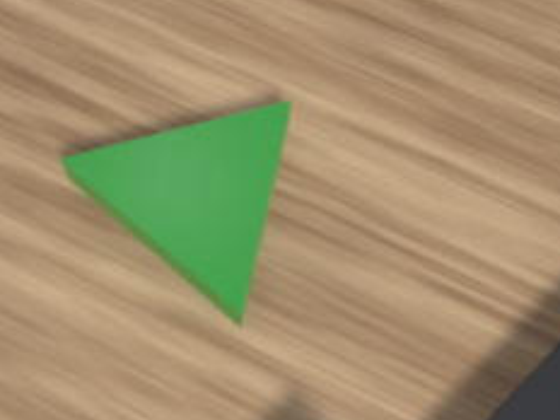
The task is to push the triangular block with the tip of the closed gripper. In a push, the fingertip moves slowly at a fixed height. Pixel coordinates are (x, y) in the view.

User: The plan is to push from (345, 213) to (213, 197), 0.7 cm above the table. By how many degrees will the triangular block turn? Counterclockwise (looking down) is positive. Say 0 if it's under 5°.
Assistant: 0
